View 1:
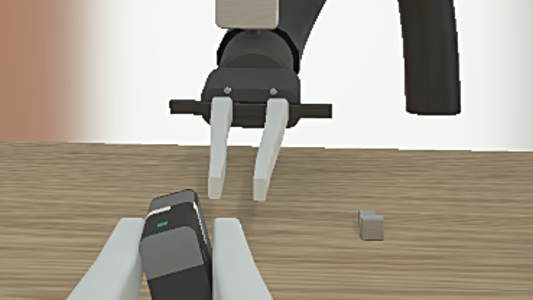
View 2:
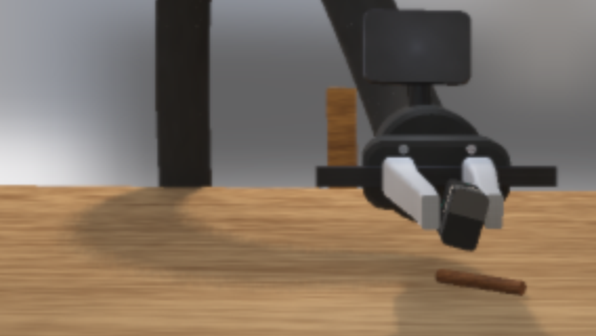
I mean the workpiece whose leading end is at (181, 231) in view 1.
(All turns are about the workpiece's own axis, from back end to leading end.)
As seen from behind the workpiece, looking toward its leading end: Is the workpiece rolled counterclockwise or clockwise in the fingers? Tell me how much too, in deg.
16 degrees counterclockwise

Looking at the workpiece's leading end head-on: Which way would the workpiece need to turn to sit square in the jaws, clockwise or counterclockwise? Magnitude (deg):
16 degrees counterclockwise

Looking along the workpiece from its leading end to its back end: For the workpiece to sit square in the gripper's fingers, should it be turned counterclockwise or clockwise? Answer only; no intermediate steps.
counterclockwise

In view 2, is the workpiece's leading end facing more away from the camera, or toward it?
toward
